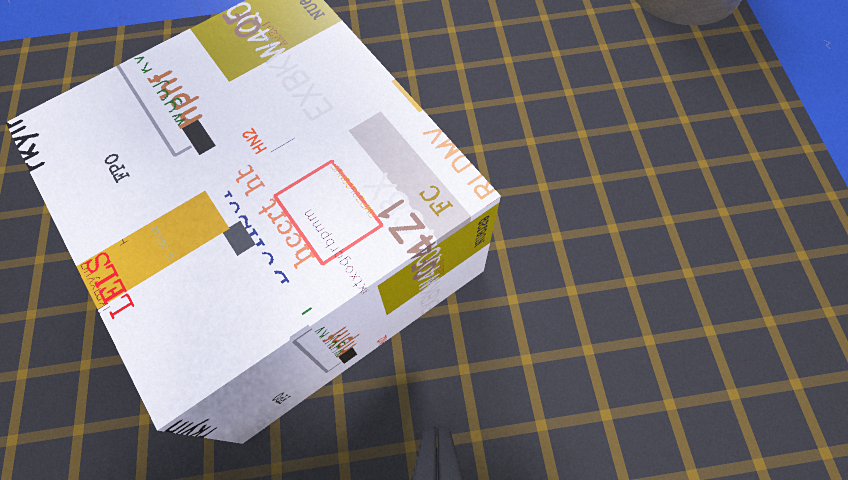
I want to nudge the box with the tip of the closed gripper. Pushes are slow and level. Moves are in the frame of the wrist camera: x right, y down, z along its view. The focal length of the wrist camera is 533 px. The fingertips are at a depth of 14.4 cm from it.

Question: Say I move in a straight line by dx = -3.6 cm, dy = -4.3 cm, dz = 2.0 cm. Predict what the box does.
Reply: It slides along with almost no turn.
